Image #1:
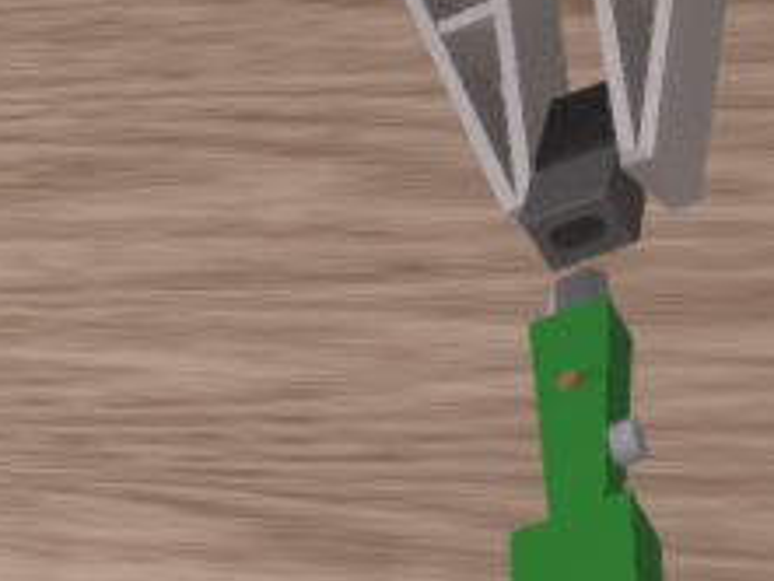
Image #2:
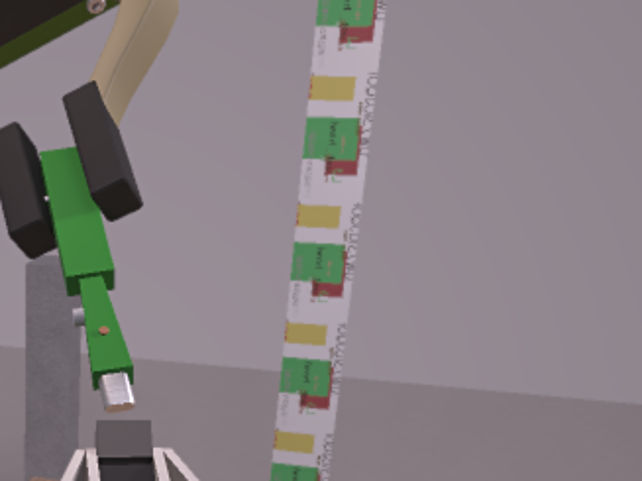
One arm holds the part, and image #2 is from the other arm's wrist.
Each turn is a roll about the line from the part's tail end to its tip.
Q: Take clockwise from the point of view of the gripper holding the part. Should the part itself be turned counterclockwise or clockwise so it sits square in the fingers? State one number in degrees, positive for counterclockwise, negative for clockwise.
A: -22.7
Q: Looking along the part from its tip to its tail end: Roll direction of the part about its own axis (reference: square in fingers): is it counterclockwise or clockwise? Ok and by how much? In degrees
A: 22.7° clockwise
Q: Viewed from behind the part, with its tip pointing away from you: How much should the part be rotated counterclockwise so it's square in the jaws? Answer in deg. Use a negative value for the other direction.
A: -22.7
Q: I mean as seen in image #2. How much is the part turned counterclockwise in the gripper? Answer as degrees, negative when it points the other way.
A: -22.7
